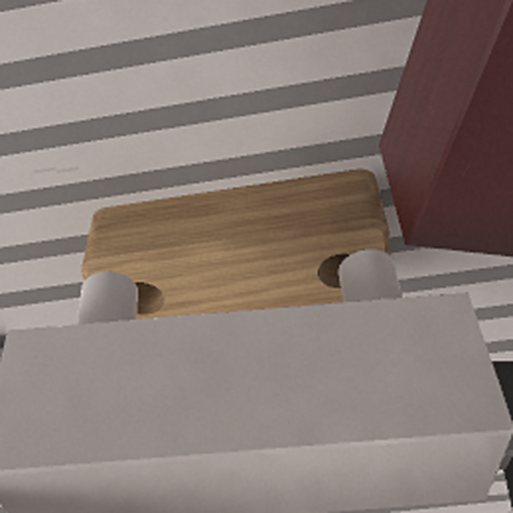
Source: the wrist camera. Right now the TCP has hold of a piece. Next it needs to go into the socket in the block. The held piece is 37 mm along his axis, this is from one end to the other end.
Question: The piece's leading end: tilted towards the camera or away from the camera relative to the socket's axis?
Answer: Towards
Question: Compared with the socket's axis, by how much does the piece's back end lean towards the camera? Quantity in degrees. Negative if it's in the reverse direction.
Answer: -3
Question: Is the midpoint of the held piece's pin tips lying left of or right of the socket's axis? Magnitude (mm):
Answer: Left, 0.4 mm
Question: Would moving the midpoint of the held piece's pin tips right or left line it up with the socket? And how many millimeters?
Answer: Right, 0.4 mm
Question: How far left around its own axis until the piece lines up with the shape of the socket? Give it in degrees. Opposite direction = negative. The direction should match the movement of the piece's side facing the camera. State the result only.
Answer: 6
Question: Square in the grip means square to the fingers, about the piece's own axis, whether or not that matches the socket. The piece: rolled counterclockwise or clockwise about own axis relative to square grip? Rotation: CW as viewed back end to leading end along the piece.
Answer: Counterclockwise
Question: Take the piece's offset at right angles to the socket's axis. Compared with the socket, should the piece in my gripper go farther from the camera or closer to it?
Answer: It should go farther from the camera.
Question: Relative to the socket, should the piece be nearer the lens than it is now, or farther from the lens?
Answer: Farther
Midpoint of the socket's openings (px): (239, 285)
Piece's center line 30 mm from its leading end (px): (246, 442)
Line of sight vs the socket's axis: 44°
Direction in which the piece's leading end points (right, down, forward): [-0.05, -0.75, 0.65]
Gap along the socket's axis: 20.8 mm
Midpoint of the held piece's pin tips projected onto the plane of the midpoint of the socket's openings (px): (236, 198)
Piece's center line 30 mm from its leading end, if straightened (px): (239, 435)
